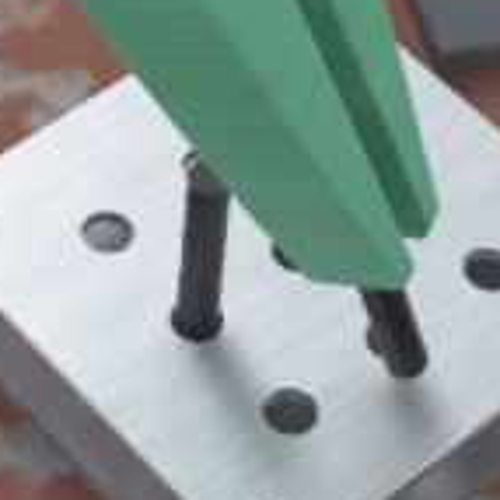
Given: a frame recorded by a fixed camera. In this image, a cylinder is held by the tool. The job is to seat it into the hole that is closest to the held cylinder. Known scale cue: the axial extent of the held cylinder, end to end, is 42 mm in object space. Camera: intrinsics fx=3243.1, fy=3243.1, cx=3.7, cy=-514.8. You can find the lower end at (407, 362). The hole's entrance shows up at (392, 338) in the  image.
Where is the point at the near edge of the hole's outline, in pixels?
(388, 361)

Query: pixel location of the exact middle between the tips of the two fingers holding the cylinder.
(378, 254)

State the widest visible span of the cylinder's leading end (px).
44

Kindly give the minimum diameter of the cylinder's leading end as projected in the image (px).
34

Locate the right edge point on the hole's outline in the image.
(419, 344)

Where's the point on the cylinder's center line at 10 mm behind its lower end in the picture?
(388, 307)

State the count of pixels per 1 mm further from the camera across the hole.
6.6

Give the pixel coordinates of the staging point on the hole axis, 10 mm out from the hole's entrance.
(400, 288)

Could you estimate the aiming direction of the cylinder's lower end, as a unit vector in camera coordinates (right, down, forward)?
[0.30, 0.80, 0.52]

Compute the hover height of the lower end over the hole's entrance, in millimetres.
3

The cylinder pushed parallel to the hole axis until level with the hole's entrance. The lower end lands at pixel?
(405, 378)

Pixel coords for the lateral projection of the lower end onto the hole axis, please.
(394, 322)

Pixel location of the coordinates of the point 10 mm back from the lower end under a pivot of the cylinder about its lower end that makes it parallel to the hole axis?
(415, 311)

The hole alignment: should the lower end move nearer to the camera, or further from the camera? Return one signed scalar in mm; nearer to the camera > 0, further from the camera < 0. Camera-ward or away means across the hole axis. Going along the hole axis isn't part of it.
-5

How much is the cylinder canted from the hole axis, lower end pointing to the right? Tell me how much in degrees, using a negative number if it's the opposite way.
19

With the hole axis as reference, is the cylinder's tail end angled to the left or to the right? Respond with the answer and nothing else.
Left
